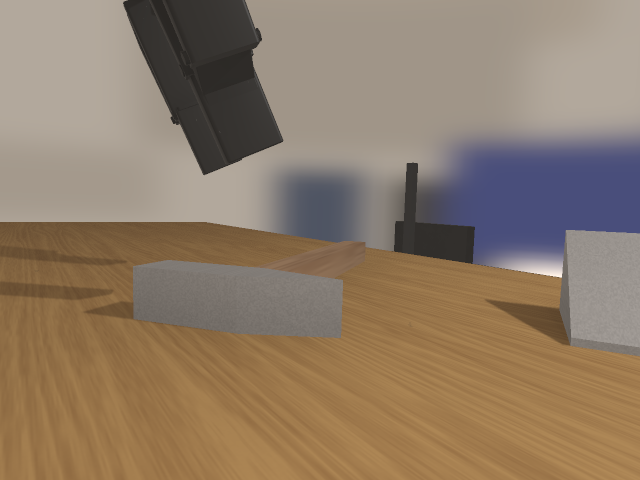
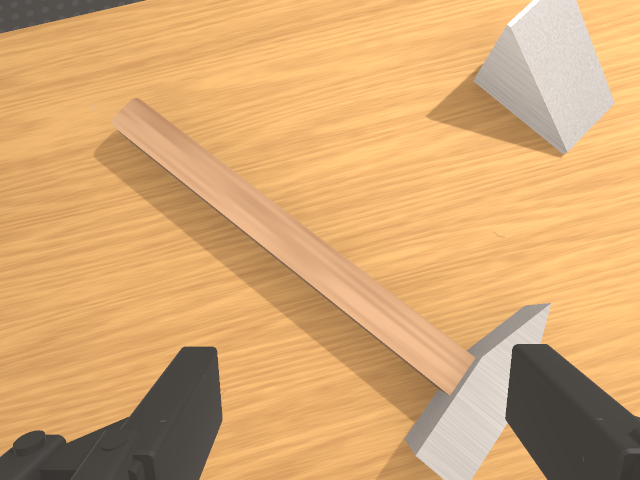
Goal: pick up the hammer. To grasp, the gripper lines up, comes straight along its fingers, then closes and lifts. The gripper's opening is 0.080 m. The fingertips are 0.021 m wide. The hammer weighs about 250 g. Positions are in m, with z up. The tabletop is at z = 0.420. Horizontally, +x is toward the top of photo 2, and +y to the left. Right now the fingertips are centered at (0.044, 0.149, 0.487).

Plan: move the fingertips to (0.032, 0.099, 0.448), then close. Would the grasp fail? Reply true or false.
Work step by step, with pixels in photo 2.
Open fingertips: (380, 402) and (598, 401)
Their height above the table: 0.028 m
Way in: clear.
Between the pads: nothing. They close 0.004 m short of it.
Answer: true

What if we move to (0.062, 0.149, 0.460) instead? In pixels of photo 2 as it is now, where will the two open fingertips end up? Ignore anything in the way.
(243, 320) and (466, 318)

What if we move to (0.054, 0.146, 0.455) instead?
(252, 342) and (469, 340)

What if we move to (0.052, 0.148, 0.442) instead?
(254, 346) and (454, 345)

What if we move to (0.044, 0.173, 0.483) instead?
(142, 382) and (417, 380)

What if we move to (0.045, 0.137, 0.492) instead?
(257, 384) and (560, 382)

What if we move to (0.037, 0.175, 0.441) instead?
(186, 383) and (387, 382)

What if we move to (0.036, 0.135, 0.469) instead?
(276, 402) and (526, 401)

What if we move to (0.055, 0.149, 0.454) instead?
(246, 339) and (462, 337)
